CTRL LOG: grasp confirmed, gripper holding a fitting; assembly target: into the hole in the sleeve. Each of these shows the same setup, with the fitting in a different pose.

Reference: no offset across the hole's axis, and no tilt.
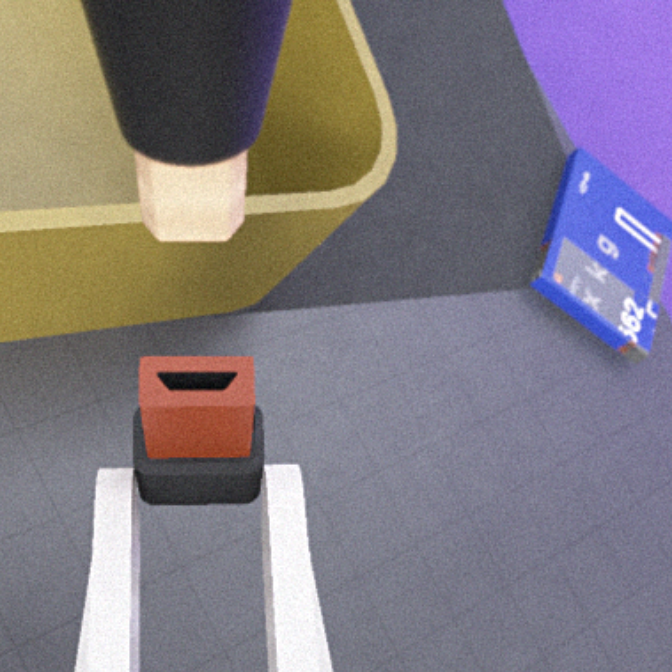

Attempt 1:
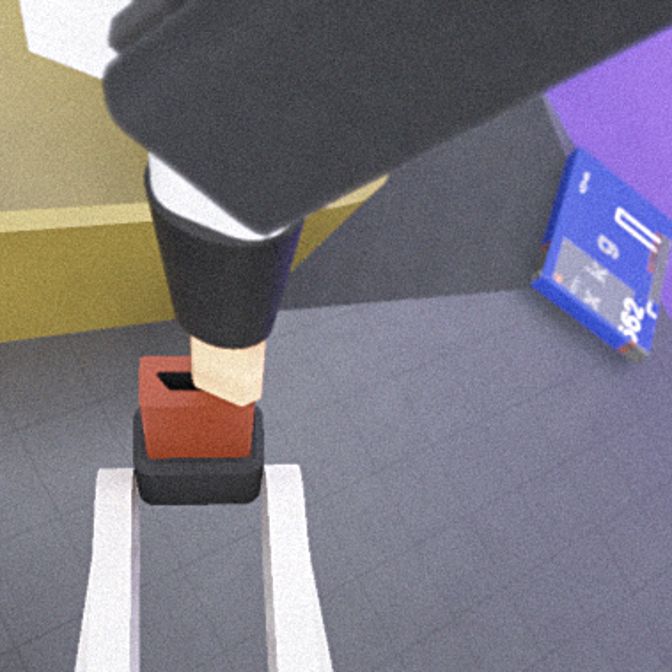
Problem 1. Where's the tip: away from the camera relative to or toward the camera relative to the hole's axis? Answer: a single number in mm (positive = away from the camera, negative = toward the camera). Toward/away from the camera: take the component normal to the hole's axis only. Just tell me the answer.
-1.0
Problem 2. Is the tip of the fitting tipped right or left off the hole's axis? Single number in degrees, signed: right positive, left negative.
0
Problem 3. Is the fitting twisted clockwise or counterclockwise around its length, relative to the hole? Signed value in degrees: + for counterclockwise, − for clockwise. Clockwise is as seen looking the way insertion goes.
-28
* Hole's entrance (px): [197, 381]

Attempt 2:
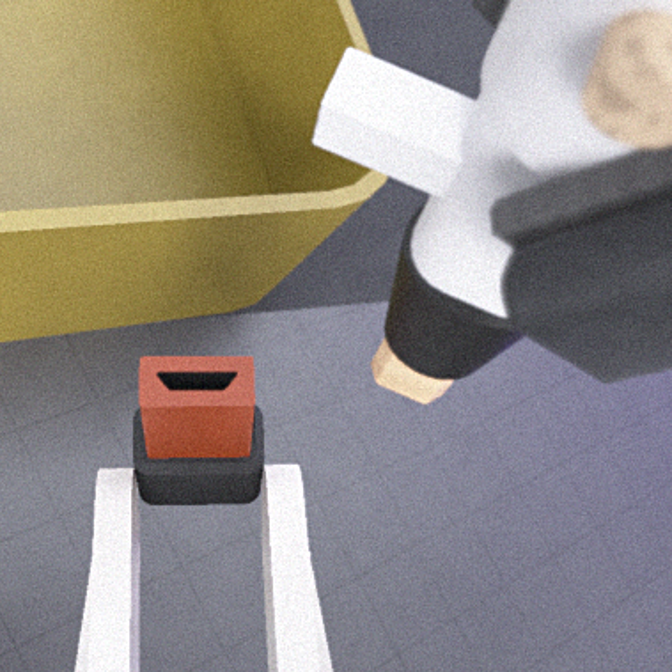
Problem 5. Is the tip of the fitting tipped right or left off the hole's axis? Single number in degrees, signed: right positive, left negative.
-4
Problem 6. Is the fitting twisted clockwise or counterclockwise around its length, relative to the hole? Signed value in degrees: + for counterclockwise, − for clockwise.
-24
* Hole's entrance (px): [197, 381]

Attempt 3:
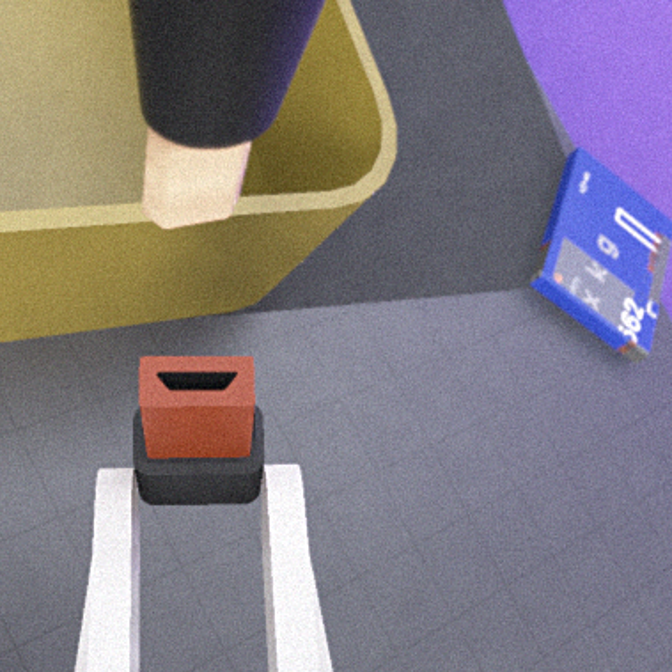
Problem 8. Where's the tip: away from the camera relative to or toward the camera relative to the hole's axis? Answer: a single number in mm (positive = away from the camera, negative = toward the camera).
1.4
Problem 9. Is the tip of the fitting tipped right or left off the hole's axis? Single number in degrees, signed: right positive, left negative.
-6
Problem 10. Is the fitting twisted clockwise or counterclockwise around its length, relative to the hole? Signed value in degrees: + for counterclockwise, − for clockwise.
15
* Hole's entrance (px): [197, 381]

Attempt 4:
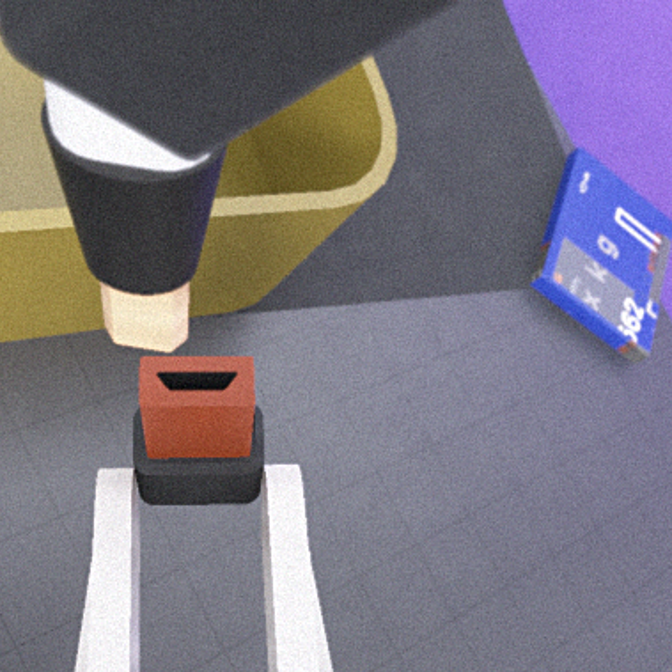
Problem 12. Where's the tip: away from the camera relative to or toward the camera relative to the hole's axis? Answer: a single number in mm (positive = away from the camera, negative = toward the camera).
0.7
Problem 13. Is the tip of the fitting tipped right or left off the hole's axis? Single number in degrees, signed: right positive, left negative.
-2
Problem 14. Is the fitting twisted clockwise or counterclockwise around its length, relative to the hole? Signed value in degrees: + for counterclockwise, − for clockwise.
-10
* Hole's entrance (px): [197, 381]

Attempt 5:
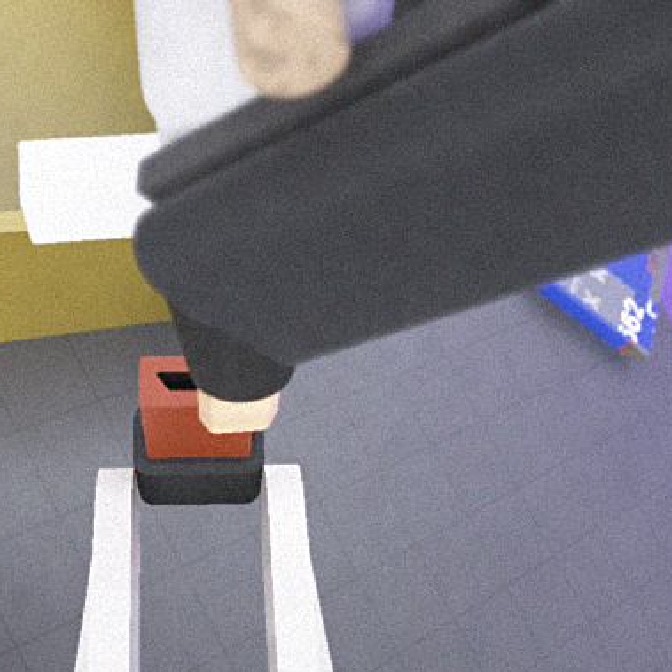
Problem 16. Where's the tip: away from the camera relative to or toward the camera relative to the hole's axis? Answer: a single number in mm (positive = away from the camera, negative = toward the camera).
-4.1
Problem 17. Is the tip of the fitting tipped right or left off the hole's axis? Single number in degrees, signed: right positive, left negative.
0
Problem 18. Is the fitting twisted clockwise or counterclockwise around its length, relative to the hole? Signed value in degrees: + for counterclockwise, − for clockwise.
4
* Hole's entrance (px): [197, 381]
